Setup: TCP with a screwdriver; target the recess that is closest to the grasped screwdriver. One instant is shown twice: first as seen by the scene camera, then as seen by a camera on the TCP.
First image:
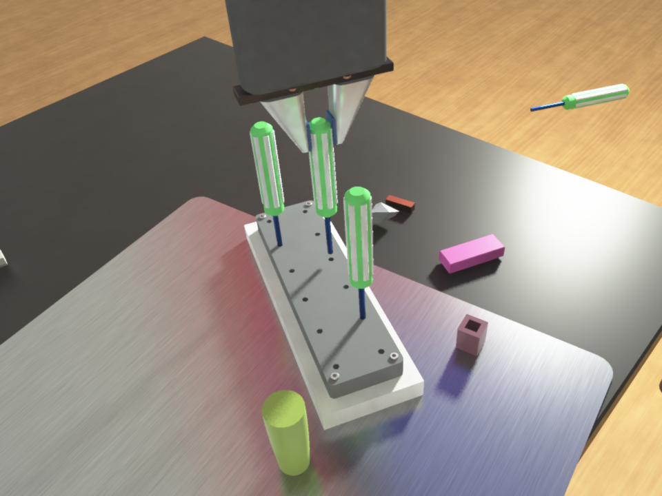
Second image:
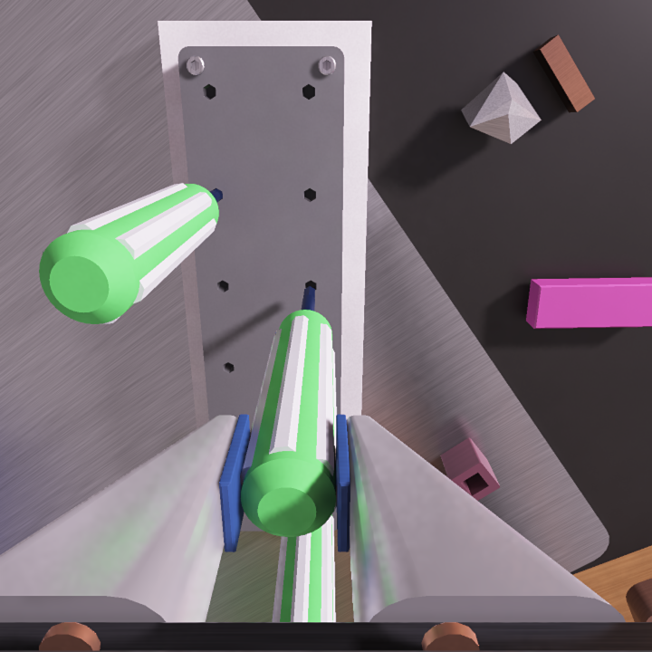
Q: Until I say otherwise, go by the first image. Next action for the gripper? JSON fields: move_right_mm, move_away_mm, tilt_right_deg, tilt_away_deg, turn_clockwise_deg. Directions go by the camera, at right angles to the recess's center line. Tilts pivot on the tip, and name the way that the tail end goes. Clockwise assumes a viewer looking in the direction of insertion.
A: {"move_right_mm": 0.2, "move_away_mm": 0.0, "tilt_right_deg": 0, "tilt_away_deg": 0, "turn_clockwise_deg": 0}
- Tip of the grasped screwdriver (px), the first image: (330, 252)
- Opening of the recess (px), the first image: (331, 259)
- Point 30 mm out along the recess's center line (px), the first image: (328, 229)
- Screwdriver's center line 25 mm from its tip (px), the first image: (328, 227)
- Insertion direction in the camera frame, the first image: [0.07, 0.74, 0.67]
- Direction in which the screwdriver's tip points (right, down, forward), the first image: [0.07, 0.74, 0.67]
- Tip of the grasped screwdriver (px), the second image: (309, 291)
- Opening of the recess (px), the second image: (310, 286)
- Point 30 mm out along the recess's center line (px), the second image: (308, 314)
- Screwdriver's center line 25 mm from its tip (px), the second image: (307, 315)
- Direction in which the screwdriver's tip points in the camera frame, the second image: [0.00, -0.35, 0.94]
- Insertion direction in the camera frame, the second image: [0.00, -0.35, 0.94]
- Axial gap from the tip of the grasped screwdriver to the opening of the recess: 6.7 mm
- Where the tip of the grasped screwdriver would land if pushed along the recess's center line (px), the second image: (310, 286)
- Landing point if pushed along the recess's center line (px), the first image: (330, 259)
